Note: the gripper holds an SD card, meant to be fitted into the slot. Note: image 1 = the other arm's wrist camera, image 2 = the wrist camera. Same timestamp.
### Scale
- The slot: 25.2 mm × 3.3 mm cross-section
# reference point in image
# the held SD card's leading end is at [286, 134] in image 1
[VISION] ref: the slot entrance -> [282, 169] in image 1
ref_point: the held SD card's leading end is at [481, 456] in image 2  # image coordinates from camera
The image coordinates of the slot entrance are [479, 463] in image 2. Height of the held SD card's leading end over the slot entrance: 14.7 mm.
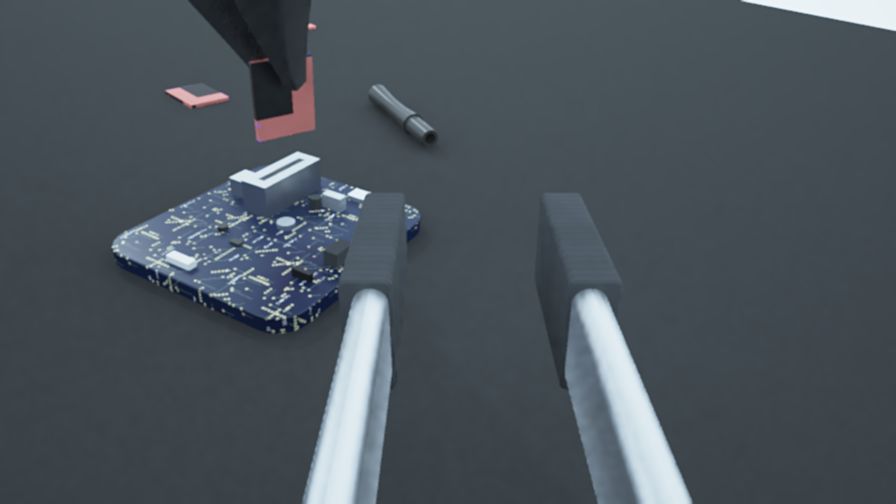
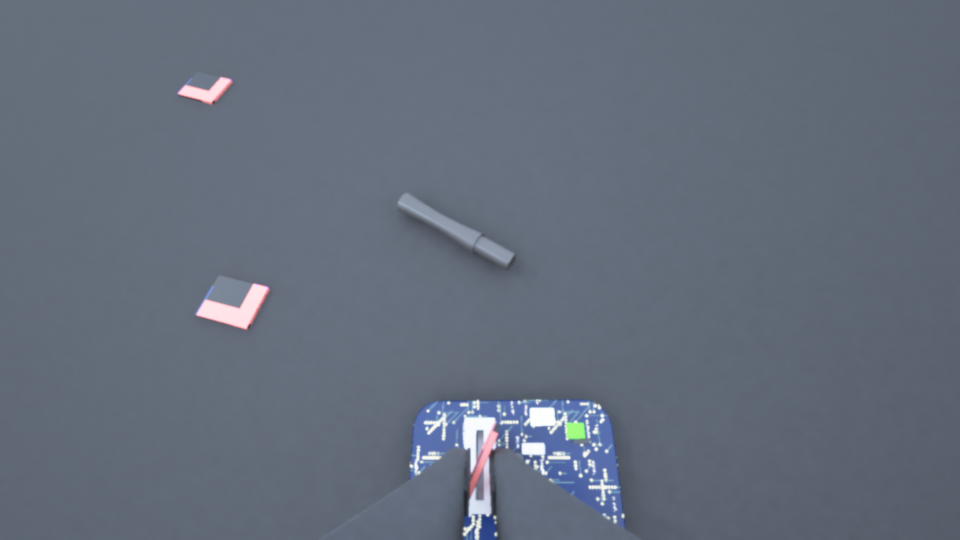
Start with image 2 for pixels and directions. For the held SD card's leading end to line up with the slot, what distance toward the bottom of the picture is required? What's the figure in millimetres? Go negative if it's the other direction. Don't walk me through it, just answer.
+2.2

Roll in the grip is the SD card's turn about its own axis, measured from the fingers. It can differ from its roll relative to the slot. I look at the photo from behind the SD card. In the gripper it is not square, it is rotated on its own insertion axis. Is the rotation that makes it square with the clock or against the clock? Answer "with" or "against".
against

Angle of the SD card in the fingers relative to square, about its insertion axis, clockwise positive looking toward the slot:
+26°

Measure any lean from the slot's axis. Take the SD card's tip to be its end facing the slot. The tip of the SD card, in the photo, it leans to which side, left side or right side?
left

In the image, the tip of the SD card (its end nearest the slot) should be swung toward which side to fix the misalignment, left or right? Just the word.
right

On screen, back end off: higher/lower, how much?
Lower, 5°

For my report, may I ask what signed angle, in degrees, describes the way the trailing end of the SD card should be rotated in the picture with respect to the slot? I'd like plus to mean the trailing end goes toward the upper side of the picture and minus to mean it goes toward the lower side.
+5°

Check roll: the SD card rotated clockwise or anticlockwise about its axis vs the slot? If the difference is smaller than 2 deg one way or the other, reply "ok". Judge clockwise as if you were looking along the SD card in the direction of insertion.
Clockwise
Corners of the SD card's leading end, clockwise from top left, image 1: [256, 140], [312, 127], [315, 129], [258, 142]
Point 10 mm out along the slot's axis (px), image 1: [280, 146]
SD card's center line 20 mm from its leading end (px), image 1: [283, 87]
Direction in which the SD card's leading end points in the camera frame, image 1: [-0.09, 0.78, 0.62]
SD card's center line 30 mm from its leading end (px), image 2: [481, 462]
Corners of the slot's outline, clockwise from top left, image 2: [475, 429], [483, 429], [483, 500], [475, 500]
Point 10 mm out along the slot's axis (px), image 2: [477, 463]
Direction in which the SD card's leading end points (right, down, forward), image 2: [0.00, 0.37, 0.93]
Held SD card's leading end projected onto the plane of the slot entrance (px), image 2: [484, 457]
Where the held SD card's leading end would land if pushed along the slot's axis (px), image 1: [289, 168]
